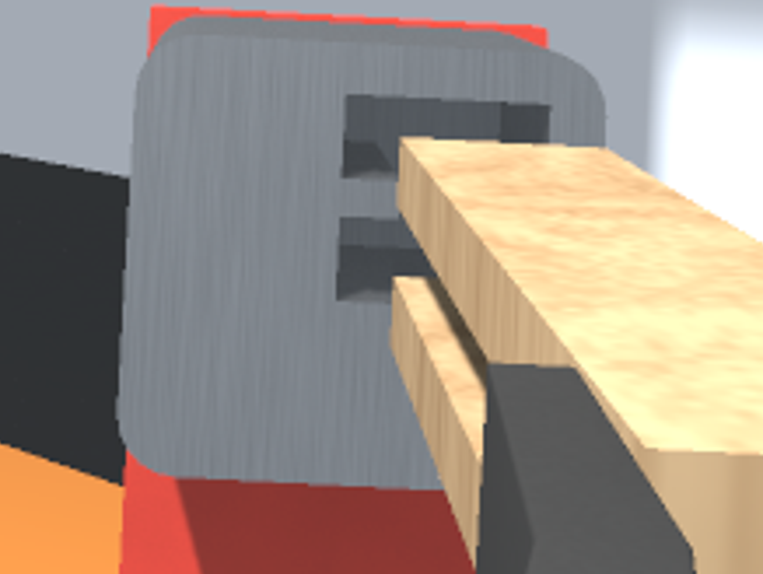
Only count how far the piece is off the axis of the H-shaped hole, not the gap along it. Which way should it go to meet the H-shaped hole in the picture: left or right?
Left
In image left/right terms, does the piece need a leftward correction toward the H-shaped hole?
Yes
